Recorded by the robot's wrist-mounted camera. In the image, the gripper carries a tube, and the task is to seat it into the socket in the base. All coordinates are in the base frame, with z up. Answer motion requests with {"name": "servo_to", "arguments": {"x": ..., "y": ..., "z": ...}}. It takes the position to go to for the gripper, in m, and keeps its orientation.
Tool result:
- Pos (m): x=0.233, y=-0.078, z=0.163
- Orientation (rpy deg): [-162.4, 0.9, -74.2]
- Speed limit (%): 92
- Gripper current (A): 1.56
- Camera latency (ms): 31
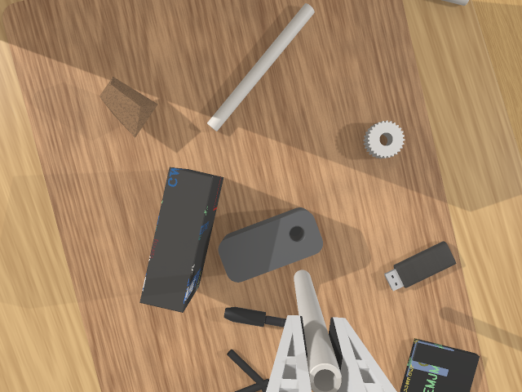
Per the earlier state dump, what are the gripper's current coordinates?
x=0.233, y=-0.078, z=0.163
